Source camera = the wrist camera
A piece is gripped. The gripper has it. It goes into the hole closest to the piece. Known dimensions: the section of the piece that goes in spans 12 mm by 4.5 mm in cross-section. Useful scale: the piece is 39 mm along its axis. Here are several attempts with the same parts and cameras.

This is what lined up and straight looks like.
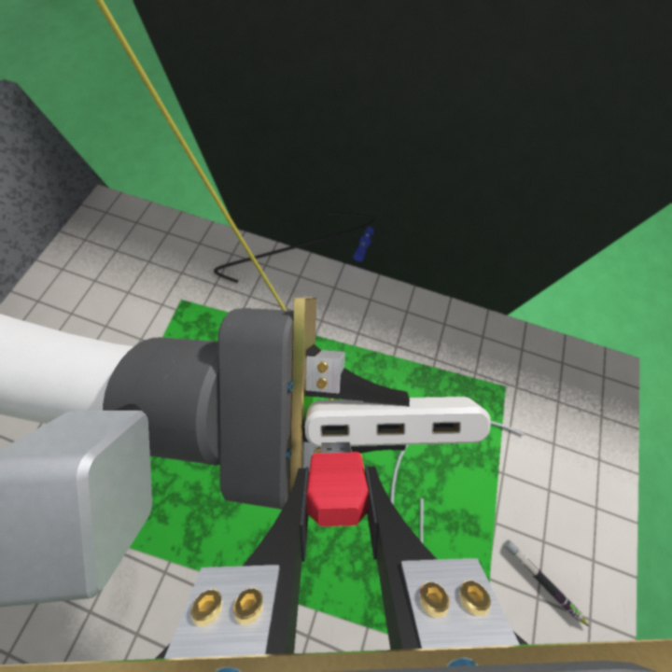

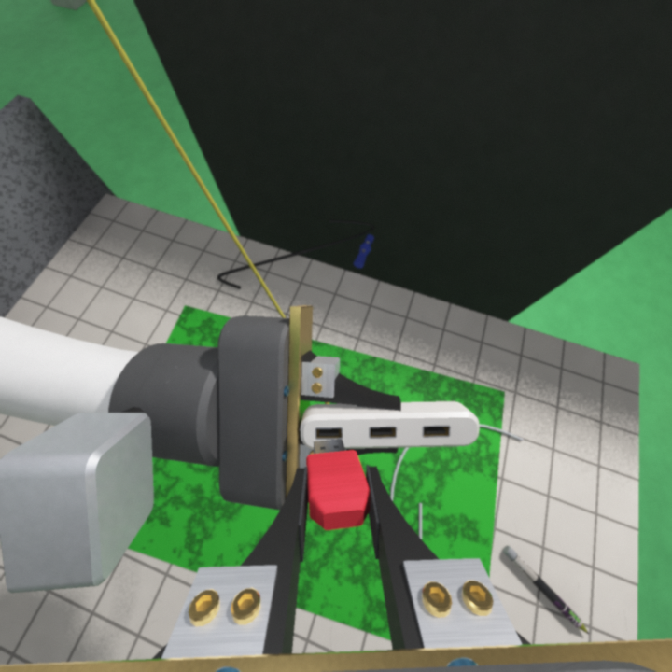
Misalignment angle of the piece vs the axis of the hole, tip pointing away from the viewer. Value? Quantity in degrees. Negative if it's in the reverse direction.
-4

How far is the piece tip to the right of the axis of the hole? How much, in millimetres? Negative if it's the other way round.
-0.3
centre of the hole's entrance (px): (329, 433)

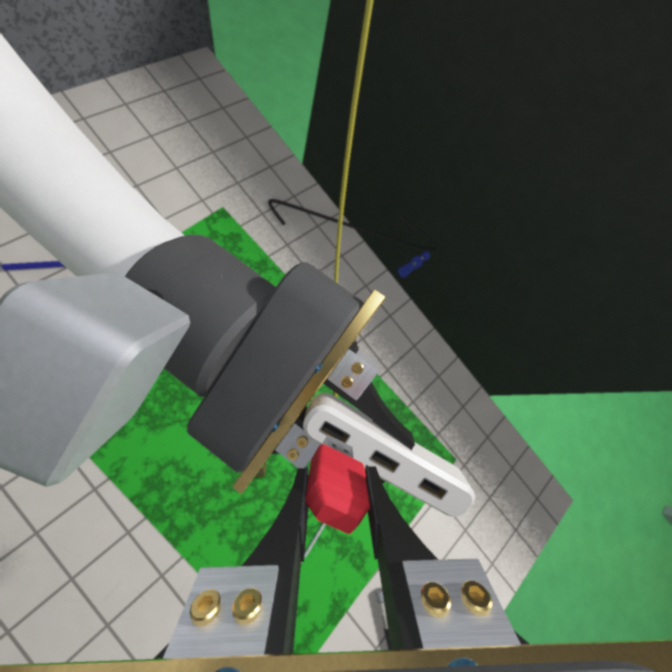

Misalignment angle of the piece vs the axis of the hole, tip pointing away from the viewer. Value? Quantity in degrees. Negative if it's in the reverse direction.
0

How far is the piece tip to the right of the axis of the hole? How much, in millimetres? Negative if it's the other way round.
1.3
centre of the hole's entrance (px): (334, 432)
